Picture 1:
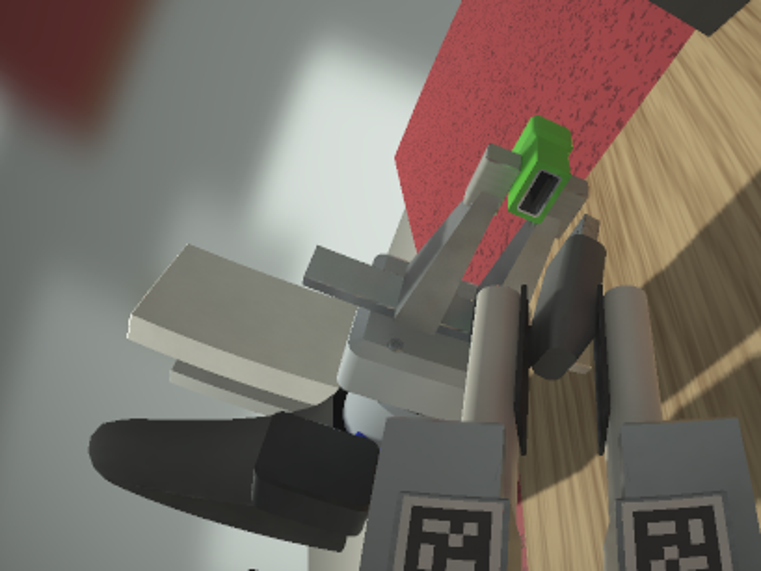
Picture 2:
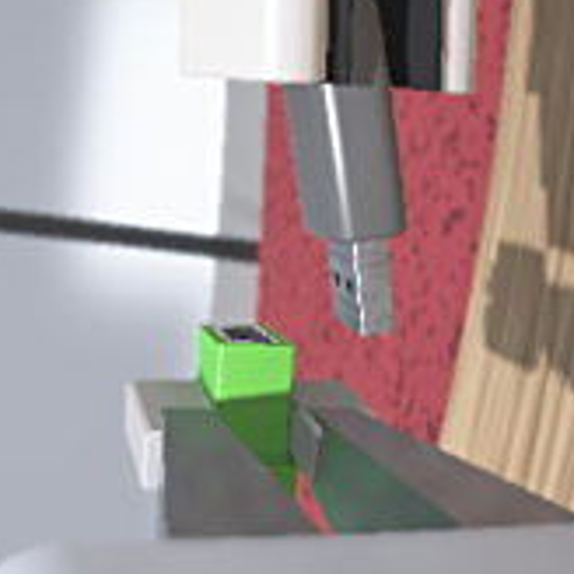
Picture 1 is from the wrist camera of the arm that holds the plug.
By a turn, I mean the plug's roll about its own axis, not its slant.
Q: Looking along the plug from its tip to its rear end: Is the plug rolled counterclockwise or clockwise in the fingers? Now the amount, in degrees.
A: 28.1° counterclockwise
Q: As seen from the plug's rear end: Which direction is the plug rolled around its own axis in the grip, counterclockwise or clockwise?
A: clockwise
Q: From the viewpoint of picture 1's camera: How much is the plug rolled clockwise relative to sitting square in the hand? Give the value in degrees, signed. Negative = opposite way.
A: 28.1
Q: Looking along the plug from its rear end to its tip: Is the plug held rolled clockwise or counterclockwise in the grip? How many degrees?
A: 28.1° clockwise
